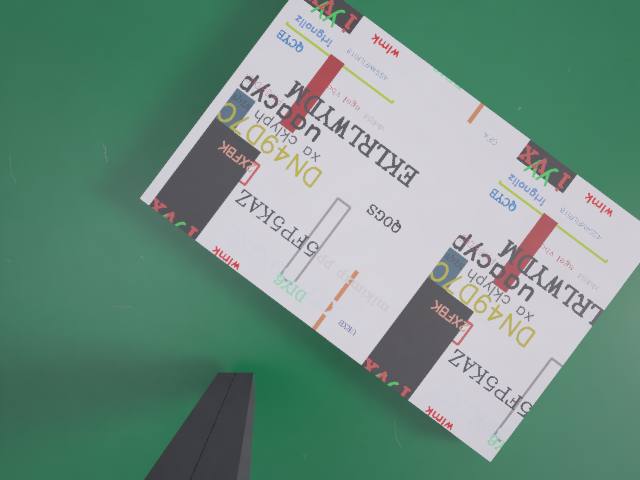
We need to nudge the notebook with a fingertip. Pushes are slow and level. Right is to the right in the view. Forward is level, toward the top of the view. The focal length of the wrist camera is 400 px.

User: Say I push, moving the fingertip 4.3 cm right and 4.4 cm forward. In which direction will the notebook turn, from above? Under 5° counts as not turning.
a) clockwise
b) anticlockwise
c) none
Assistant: c
